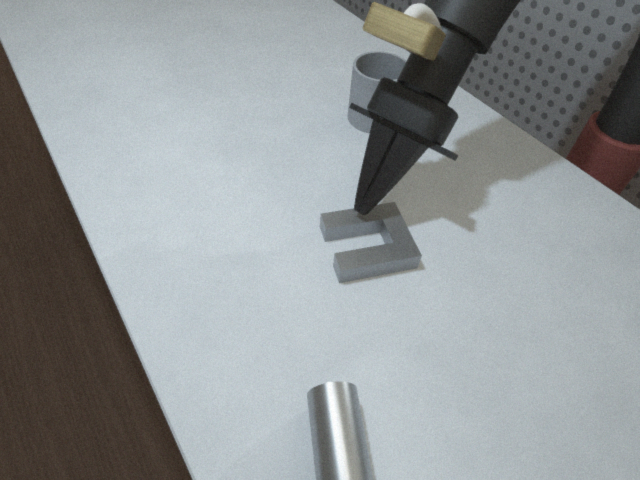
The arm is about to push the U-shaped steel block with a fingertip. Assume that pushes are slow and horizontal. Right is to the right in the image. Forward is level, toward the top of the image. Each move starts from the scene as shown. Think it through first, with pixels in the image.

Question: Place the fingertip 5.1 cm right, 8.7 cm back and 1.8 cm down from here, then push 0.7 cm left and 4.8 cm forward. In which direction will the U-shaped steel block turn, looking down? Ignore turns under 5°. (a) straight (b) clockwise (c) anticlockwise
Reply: Center of mass: [372, 239]
Path: [415, 292] to [402, 252]
Looking along the push, its line passes 2.7 cm right of the center of mass.
Pushing on the right turns it counterclockwise.
Answer: c

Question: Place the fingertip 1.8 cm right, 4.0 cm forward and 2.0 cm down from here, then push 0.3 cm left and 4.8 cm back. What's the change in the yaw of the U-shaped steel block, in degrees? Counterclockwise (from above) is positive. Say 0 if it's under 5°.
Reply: Center of mass: [372, 239]
Path: [371, 199] to [371, 231]
Looking along the push, its line passes 0.1 cm right of the center of mass.
That leaves almost no lever to turn it.
Answer: 0

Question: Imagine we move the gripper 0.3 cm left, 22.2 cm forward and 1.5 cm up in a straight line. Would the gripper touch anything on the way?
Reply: Path of the gripper's tip: [359, 212] to [349, 84]
Height above the table: 3.0 cm to 4.5 cm
After 13.8 cm, a finger hits the mug at [363, 76].
Answer: Yes
